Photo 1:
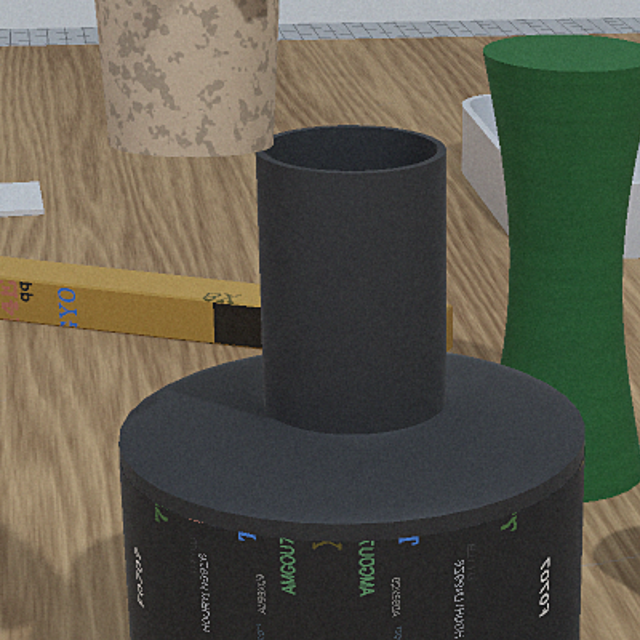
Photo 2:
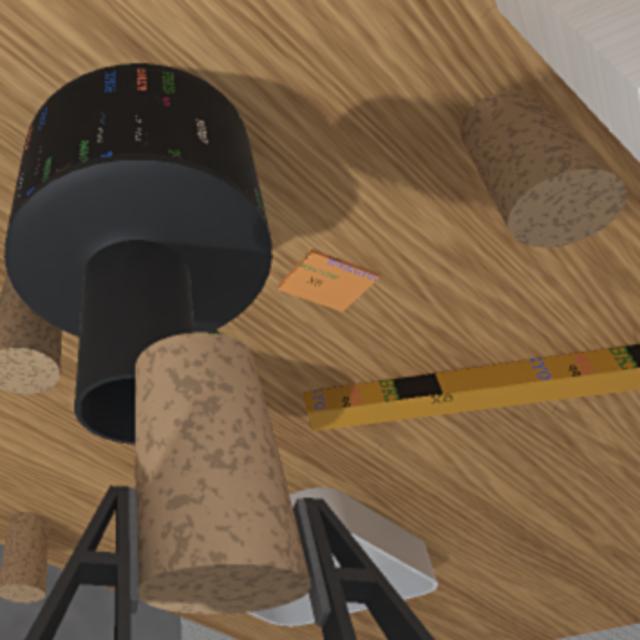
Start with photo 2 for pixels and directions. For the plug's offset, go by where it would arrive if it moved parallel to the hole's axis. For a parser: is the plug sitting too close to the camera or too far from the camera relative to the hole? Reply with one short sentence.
It is too close to the camera.
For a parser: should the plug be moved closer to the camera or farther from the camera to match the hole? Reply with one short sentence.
It should be moved farther from the camera.
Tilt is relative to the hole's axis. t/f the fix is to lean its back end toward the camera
true
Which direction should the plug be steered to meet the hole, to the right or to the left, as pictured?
It should be steered to the left.
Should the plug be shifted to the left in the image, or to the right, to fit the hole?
It should be shifted to the left.
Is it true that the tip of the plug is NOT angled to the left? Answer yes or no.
no
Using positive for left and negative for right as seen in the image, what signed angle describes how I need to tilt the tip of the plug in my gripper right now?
-2°
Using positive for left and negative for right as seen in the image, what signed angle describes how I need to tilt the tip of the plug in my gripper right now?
-2°
